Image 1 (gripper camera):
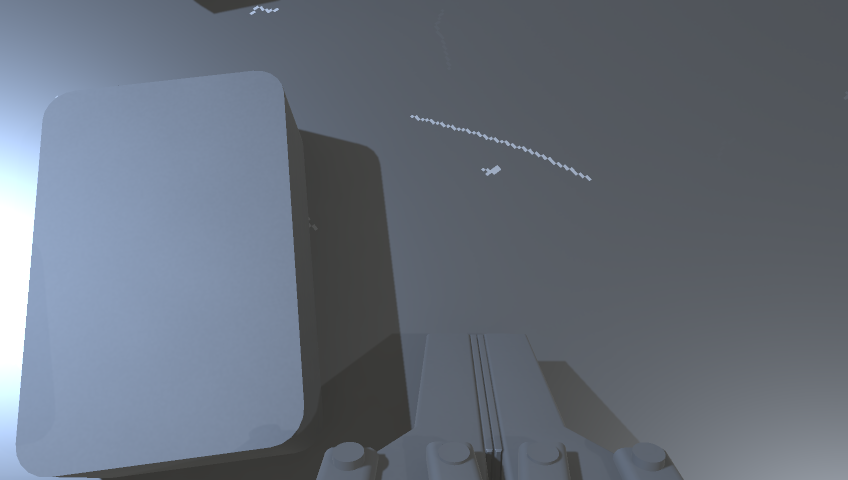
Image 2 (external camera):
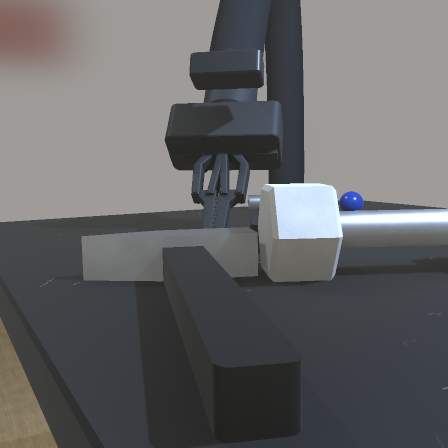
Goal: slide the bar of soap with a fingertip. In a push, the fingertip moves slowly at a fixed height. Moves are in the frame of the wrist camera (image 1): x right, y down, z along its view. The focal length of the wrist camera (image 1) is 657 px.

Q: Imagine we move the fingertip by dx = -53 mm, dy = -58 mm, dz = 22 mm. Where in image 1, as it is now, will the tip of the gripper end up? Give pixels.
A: (249, 103)

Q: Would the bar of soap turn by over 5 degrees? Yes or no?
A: Yes

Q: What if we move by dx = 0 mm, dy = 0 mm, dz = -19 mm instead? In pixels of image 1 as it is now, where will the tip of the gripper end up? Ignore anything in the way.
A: (484, 380)

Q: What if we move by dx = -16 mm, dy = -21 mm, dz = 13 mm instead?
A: (402, 256)

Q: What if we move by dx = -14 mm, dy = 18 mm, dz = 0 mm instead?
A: (408, 448)

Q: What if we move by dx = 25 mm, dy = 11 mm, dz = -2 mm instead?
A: (601, 416)
